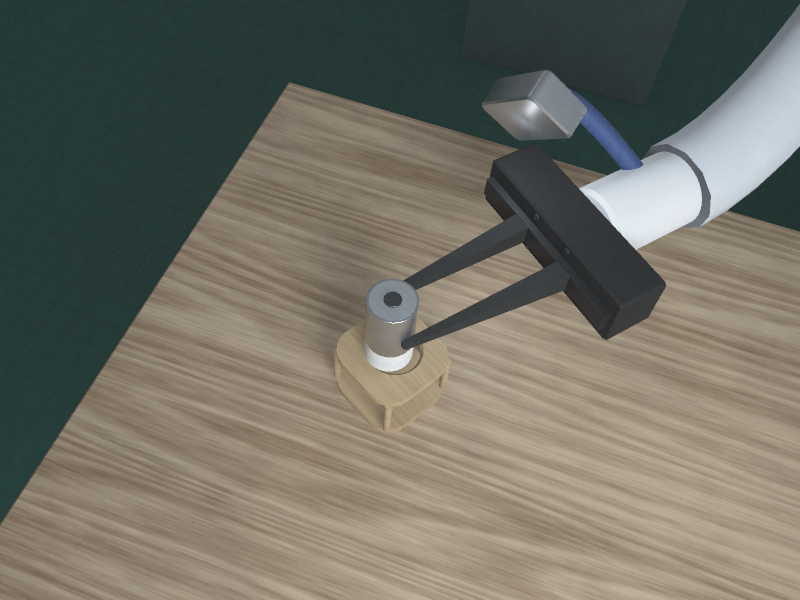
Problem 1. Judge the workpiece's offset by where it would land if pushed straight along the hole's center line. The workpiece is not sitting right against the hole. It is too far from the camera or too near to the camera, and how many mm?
Too near to the camera, by 2.8 mm.

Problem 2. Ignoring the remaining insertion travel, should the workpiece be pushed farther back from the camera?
Yes.

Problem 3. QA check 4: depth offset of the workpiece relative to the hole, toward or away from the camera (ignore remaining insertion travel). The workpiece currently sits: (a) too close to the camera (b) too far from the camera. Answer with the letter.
a

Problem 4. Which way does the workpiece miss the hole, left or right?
left

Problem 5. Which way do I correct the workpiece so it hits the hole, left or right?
right

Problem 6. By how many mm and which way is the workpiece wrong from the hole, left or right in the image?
4.3 mm left
